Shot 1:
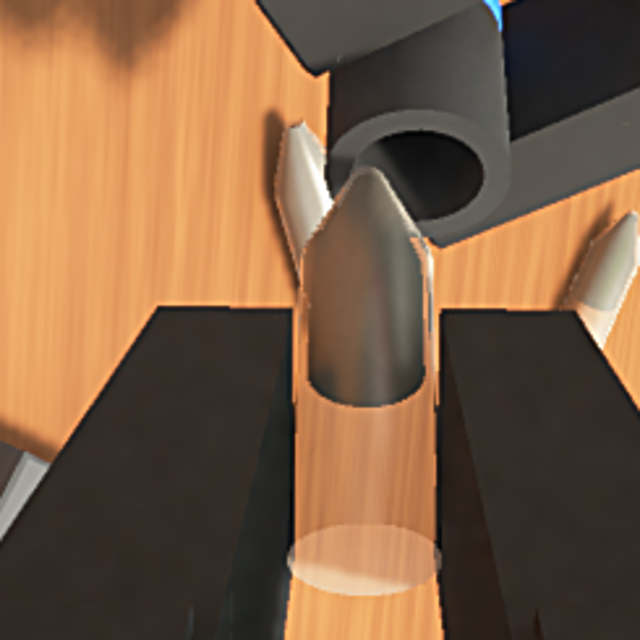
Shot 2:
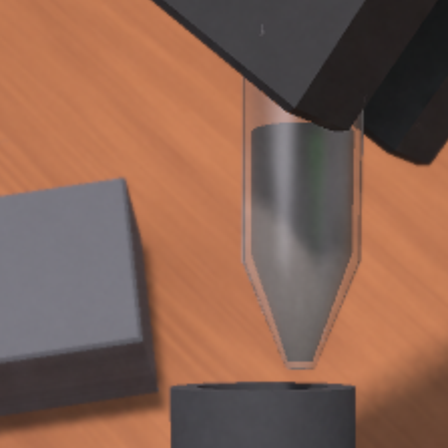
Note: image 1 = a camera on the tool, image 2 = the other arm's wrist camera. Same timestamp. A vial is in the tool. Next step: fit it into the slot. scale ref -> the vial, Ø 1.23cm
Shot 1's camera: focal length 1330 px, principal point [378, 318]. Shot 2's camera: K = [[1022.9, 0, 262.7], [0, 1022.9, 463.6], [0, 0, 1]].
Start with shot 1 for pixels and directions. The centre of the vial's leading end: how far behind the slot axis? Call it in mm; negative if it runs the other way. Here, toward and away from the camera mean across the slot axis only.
-1.8
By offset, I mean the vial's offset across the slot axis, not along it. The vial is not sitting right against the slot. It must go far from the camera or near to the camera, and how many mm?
Far from the camera, by 1.8 mm.
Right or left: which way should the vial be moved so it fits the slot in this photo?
right
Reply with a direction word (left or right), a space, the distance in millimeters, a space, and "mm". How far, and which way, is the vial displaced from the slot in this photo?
left 5.1 mm
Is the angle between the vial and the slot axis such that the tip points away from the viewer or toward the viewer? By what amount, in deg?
away, 1 degree
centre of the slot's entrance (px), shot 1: [417, 177]
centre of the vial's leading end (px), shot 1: [366, 176]
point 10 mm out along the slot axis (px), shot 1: [418, 253]
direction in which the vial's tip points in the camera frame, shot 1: [0.00, -0.79, 0.61]
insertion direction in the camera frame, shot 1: [0.01, -0.80, 0.60]
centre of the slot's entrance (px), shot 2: [262, 386]
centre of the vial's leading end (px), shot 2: [300, 368]
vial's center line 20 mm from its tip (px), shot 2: [302, 172]
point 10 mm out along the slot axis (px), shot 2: [262, 286]
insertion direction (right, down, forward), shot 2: [0.00, 0.99, 0.13]
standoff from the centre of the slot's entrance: 1.7 mm
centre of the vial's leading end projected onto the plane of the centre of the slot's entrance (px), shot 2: [300, 384]
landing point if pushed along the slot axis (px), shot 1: [367, 164]
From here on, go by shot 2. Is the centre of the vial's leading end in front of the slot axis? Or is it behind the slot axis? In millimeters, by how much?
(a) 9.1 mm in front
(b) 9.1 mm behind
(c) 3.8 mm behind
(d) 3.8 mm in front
c
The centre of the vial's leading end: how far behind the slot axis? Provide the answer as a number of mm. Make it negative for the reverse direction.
+3.8
